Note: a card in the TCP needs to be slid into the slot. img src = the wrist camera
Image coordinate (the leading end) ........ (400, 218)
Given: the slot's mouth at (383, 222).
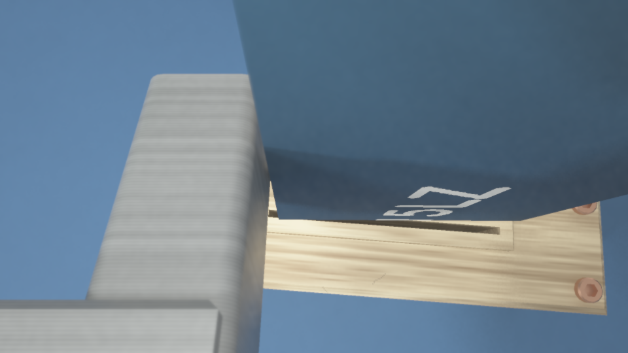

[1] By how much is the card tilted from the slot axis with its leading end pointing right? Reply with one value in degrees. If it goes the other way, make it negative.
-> -3

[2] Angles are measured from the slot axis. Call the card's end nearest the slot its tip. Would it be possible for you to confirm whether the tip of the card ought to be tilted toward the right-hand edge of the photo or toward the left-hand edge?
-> It ought to be tilted toward the right-hand edge.

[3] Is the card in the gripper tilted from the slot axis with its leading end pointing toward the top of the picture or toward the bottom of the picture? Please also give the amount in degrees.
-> down, 1°

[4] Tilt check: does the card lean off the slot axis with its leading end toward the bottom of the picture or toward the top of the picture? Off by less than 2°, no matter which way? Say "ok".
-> ok

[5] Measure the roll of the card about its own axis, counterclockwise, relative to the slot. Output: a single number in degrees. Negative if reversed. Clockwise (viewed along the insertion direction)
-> 4

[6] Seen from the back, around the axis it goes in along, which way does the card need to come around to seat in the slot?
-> Clockwise
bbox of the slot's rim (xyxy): [270, 209, 497, 234]
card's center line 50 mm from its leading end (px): (513, 157)
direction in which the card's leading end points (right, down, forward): [-0.05, 0.23, 0.97]

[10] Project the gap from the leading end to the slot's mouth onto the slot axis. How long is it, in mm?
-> Can't tell exactly from nearly end-on: about 0 to 10 mm. A side view would help.
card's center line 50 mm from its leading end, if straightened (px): (490, 164)
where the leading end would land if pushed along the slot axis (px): (395, 221)
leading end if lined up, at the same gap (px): (388, 218)
